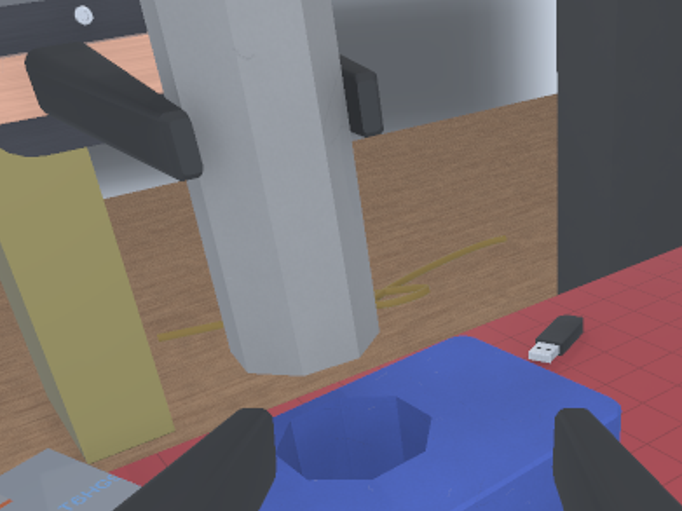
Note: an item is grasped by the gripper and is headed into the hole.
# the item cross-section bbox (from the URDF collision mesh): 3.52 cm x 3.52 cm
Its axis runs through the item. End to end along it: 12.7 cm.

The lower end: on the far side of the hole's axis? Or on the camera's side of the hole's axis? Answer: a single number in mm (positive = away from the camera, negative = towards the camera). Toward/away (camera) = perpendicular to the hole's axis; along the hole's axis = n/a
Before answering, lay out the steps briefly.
Lower end at x=305, y=341, hole at x=354, y=434
Gap along the axis ≈ 21.7 mm
Pushed straight in, it lands at x=319, y=413
Its miss has a component of 27.0 px away from the camera
Scale that way ≈ 1.97 px/mm
Offset = 27.0 / 1.97 = 13.7 mm
=> 13.7

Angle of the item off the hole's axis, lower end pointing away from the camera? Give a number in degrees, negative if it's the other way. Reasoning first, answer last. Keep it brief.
If it were straight, the item would be seen about 65° from end-on
It's seen about 66° from end-on
Its tail end leans 66 - 65 = 1° away from the camera, so its lower end points towards the camera
=> -1
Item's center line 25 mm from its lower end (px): x=286, y=247
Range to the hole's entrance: 20.3 cm
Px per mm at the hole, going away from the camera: 2.1
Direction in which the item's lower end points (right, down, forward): [0.09, 0.85, 0.52]
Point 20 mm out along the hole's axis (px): x=343, y=366
